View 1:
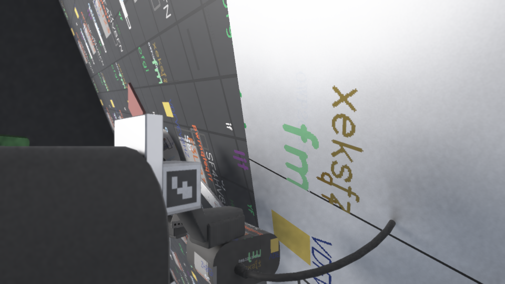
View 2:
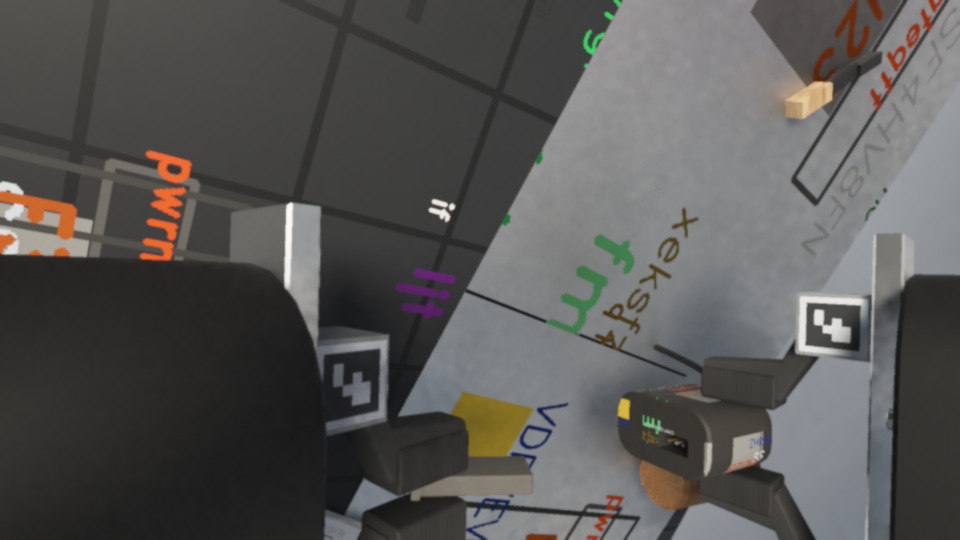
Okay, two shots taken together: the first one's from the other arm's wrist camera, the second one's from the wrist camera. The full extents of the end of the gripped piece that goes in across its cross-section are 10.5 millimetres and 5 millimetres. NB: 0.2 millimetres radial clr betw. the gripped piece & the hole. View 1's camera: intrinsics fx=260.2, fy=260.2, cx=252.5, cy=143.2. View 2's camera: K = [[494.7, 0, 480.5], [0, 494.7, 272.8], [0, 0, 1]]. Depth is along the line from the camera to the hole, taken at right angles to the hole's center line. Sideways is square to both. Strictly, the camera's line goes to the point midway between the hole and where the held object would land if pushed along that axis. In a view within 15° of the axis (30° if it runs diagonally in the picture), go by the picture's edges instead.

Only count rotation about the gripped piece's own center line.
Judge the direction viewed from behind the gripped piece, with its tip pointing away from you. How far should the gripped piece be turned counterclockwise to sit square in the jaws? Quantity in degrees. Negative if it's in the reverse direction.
5
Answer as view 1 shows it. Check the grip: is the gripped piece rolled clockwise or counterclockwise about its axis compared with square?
Counterclockwise
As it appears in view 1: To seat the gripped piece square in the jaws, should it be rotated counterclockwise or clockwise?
Clockwise
